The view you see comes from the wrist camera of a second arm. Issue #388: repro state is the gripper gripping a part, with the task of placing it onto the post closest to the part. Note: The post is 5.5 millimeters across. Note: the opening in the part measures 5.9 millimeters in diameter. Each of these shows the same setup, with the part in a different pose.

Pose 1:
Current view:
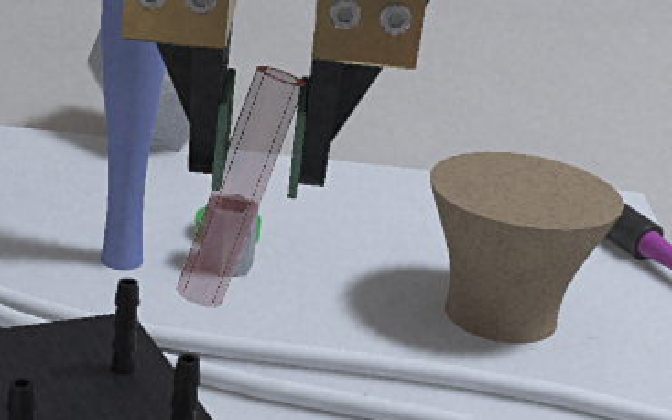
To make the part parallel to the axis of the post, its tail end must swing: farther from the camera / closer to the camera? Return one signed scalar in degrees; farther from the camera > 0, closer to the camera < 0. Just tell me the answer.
-5
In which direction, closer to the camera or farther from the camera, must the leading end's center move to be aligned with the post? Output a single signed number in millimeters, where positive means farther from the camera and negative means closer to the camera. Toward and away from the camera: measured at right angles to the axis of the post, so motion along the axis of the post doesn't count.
1.3
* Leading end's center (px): [198, 296]
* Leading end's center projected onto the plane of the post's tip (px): [192, 363]

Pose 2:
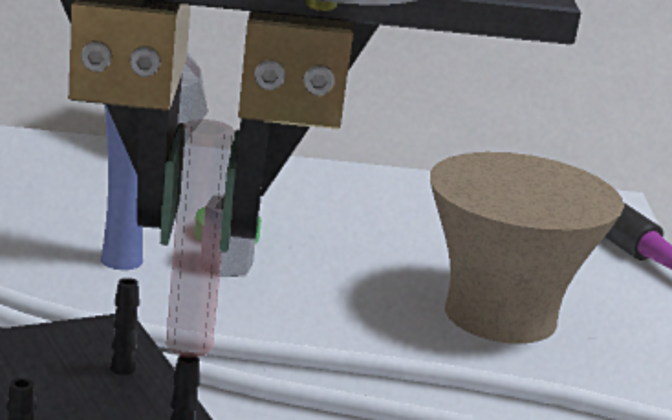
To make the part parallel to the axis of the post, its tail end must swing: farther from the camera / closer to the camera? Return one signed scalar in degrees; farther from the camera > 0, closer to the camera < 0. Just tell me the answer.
0
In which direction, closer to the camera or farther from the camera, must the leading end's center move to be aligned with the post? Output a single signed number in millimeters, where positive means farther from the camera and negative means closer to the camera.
-0.1
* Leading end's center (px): [189, 345]
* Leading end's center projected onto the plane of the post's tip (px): [188, 359]

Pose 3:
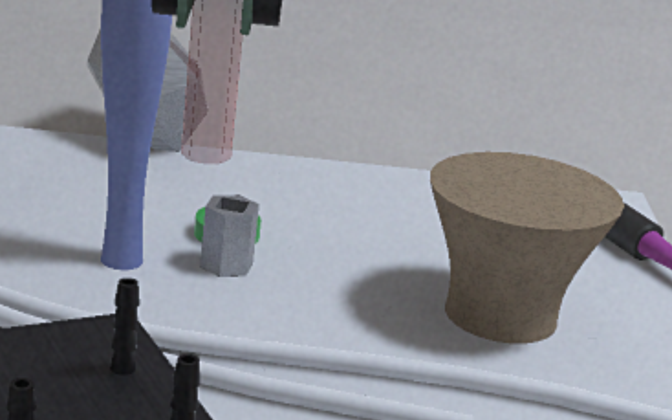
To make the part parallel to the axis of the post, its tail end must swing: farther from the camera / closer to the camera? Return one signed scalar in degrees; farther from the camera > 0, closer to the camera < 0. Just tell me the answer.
0
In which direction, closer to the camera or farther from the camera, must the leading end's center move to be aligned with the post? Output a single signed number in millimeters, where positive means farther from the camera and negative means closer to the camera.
0.0
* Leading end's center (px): [206, 155]
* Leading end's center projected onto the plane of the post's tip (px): [188, 359]

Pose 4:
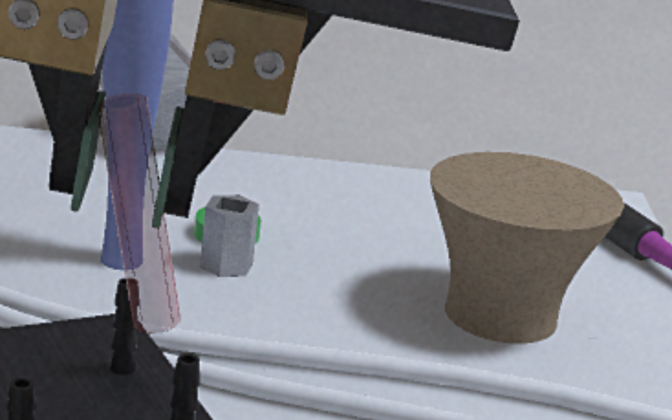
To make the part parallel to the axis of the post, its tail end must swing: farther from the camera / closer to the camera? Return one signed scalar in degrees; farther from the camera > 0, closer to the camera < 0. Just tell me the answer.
-1
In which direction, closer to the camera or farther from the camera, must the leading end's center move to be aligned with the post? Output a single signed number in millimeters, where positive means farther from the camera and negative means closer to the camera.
-0.2
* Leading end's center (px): [157, 322]
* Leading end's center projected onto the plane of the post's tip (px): [155, 356]

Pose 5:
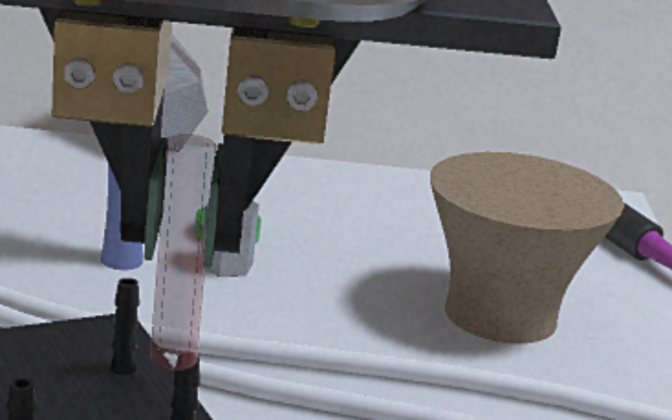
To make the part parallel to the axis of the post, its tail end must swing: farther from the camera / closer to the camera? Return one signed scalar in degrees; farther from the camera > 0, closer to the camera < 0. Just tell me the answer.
0
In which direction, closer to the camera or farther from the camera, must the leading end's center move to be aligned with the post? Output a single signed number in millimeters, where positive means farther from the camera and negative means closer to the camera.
0.6
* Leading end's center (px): [173, 359]
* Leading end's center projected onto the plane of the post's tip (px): [173, 359]

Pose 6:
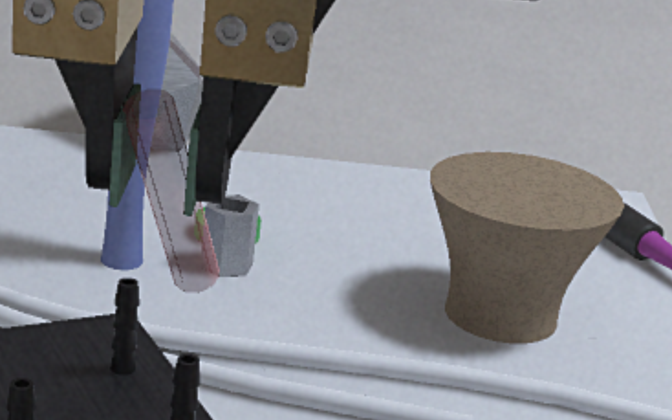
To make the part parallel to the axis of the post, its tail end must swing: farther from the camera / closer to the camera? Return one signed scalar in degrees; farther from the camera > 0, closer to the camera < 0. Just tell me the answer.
23
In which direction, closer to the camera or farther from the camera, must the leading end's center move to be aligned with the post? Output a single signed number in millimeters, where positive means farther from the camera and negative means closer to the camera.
-6.9
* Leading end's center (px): [196, 275]
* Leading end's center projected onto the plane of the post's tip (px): [190, 342]

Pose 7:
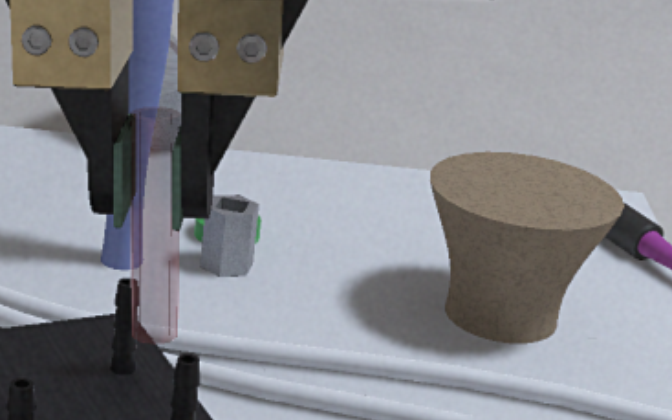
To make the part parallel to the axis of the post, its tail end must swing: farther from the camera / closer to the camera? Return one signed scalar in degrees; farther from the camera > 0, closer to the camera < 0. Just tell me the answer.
-4
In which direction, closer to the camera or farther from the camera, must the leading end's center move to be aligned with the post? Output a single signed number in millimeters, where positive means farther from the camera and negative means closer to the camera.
-4.5
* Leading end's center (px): [154, 335]
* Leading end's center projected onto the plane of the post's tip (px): [154, 345]
